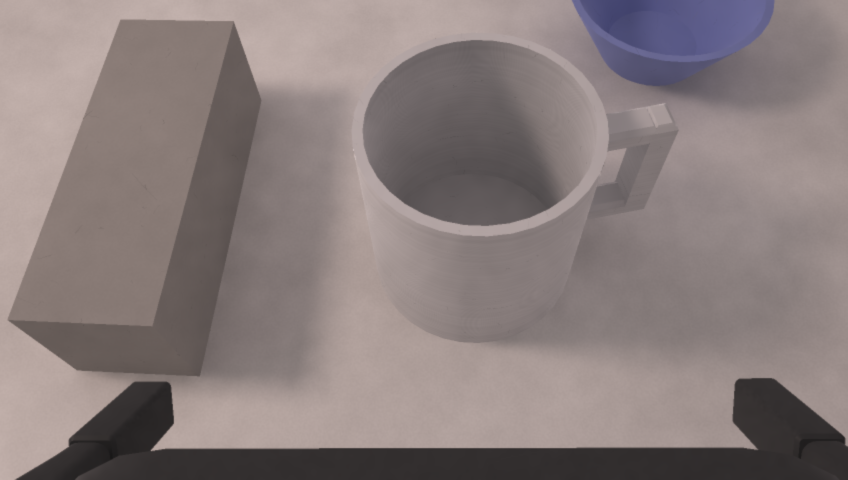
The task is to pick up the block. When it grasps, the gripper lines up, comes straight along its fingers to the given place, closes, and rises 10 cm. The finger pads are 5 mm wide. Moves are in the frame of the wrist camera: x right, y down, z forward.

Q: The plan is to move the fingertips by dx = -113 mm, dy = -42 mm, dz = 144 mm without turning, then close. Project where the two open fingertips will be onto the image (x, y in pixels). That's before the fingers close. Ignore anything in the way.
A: (6, 200) and (252, 197)

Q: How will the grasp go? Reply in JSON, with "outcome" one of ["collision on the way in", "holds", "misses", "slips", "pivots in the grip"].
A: {"outcome": "holds"}

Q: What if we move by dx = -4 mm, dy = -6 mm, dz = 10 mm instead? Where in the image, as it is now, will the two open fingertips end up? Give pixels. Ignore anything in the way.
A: (168, 355) and (683, 352)

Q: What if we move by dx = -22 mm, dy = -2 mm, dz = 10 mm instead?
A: (72, 380) and (582, 378)

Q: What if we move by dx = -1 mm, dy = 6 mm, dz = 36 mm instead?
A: (227, 393) and (654, 391)

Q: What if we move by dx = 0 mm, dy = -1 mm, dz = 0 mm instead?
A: (173, 398) and (732, 396)

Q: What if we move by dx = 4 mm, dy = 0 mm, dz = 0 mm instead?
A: (197, 403) and (756, 400)

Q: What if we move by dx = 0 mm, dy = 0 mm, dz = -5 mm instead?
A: (163, 410) and (746, 407)
